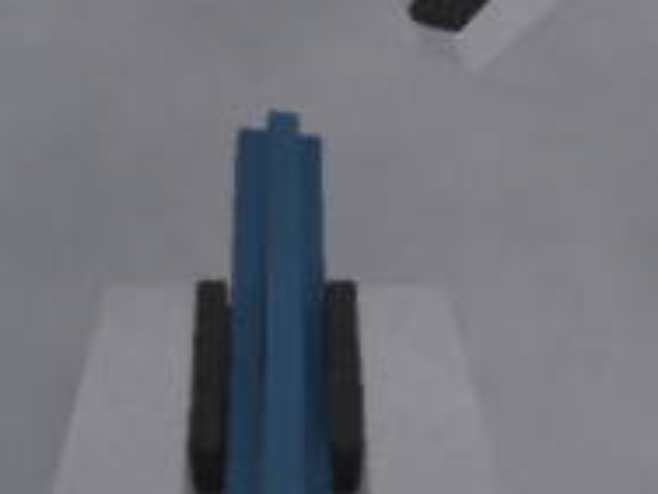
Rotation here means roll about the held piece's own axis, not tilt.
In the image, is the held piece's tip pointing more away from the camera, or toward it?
Away
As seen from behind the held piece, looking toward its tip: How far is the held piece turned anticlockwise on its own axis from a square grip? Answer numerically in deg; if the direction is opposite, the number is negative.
-8.2
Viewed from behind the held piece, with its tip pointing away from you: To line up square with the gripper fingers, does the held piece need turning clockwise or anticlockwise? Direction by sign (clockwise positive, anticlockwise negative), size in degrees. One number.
-8.2
